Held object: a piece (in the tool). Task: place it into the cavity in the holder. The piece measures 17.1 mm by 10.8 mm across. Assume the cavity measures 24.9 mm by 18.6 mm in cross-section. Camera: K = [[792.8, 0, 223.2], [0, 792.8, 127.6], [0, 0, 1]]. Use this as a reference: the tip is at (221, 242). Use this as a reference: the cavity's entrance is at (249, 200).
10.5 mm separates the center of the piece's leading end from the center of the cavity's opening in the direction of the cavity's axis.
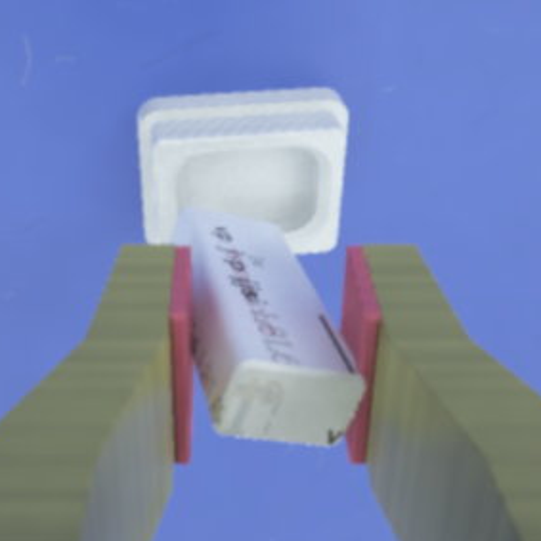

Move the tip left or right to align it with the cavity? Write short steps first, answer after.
Tip at (221, 242), cavity at (249, 200)
Gap along the axis ≈ 10.5 mm
Pushed straight in, it lands at (213, 203)
Its miss has a component of 35.7 px left
Scale that way ≈ 5.85 px/mm
Offset = 35.7 / 5.85 = 6.1 mm
Answer: Right

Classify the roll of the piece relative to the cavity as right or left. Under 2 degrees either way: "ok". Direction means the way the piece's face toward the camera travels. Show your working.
Across its tip, its midline runs from (174, 233) to (266, 250)
Matched to the cavity, that would run from (172, 249) to (269, 235)
So it's rolled about 21° right
Answer: Right

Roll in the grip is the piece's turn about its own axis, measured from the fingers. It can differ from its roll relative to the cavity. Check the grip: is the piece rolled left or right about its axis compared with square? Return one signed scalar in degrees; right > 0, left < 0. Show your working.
Across its tip, its midline runs from (174, 233) to (266, 250)
Square in the fingers, that would run from (172, 247) to (269, 236)
So it's rolled about 19° right
Answer: 19

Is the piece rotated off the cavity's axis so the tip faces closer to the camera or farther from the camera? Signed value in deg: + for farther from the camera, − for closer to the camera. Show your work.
If it were straight, the piece would be seen about 40° from end-on
It's seen about 33° from end-on
Its back end leans 40 - 33 = 7° closer to the camera, so its tip points farther from the camera
Answer: 7

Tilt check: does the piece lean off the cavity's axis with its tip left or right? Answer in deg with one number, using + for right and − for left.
-7

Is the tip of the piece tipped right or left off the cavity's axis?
Left

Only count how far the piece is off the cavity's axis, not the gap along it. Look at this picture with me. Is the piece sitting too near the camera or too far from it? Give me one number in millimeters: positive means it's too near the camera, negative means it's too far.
+1.2 mm

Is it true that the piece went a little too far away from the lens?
No

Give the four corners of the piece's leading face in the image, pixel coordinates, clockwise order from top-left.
(183, 206), (276, 225), (256, 275), (165, 259)

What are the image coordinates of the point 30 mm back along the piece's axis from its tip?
(273, 363)

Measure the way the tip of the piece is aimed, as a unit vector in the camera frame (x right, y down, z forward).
[-0.22, -0.38, 0.90]
